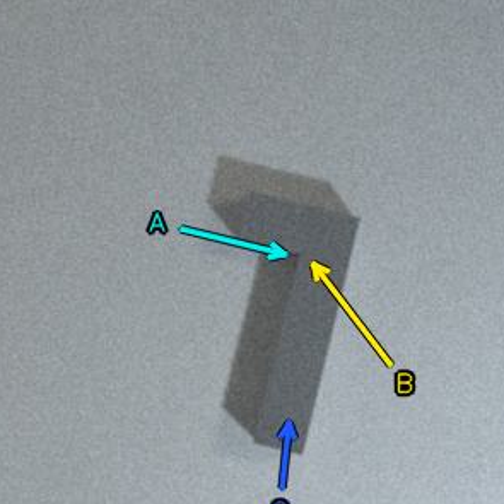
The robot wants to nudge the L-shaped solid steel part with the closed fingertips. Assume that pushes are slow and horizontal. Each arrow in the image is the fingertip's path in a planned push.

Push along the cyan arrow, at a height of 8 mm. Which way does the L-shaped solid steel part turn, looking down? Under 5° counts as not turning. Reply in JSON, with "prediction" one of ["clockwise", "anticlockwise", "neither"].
{"prediction": "clockwise"}
